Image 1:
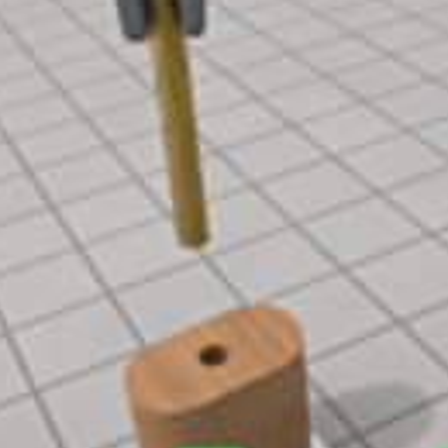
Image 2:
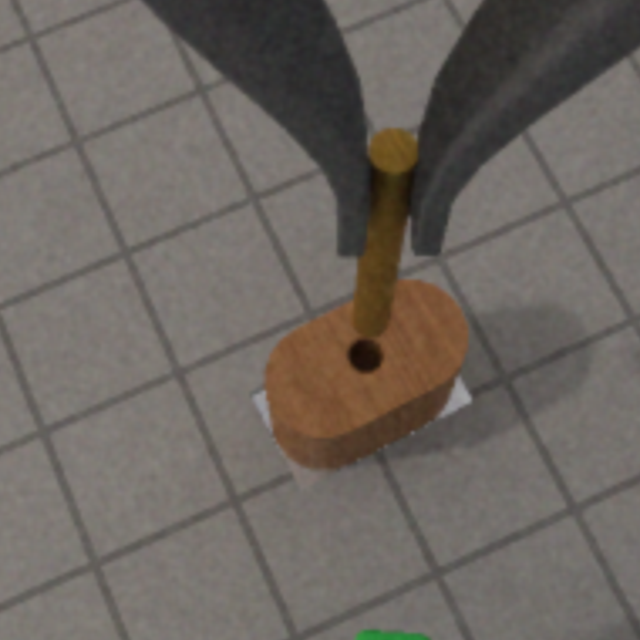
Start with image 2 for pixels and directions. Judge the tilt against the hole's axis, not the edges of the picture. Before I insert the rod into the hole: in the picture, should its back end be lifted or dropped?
Dropped
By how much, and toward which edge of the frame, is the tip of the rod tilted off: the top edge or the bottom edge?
3° toward the bottom edge
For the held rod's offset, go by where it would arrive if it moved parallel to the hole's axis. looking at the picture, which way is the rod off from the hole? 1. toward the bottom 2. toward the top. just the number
1
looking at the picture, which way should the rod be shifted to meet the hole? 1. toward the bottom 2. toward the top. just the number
2
